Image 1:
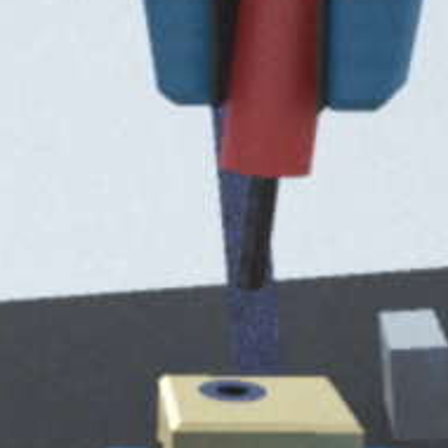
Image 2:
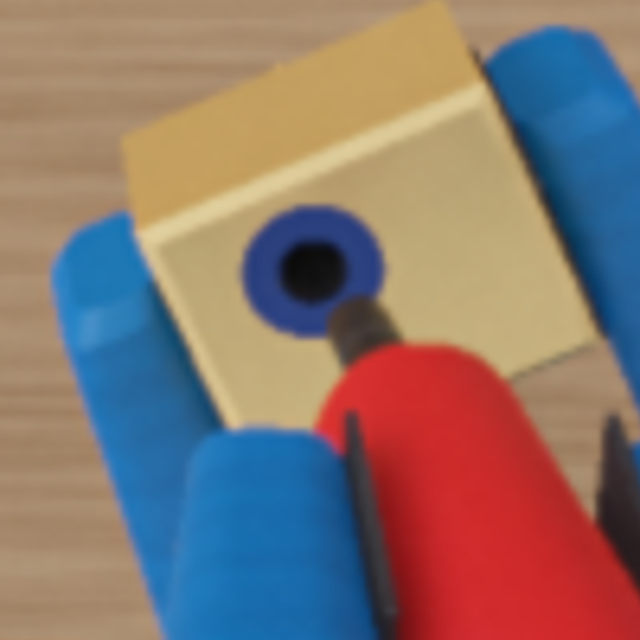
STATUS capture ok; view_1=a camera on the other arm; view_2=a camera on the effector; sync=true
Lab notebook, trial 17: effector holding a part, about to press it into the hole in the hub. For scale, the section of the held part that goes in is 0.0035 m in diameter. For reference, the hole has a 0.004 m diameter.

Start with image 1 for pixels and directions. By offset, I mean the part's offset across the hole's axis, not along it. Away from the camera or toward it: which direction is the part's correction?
Toward the camera.
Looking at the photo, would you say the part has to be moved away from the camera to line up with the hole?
No
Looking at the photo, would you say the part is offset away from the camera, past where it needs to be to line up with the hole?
Yes
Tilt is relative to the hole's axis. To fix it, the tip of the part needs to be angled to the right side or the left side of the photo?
It needs to be angled to the right side.
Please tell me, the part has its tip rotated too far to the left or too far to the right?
Too far to the left.
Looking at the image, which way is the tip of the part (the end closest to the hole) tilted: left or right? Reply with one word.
left
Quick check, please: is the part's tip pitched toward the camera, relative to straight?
No
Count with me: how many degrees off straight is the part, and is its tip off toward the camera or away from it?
1.5 degrees, away from the camera.
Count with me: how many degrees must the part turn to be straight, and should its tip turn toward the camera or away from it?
1.5 degrees, toward the camera.
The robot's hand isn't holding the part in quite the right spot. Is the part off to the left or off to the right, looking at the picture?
It's off to the right.
